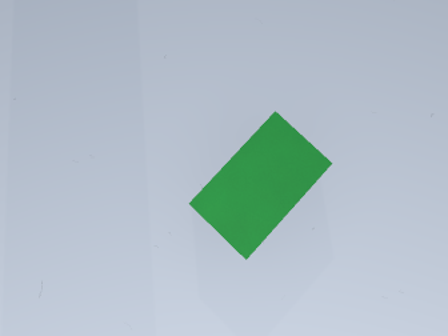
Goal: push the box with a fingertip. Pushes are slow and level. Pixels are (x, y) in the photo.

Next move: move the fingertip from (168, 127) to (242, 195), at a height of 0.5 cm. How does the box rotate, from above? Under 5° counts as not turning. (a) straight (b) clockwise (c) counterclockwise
c
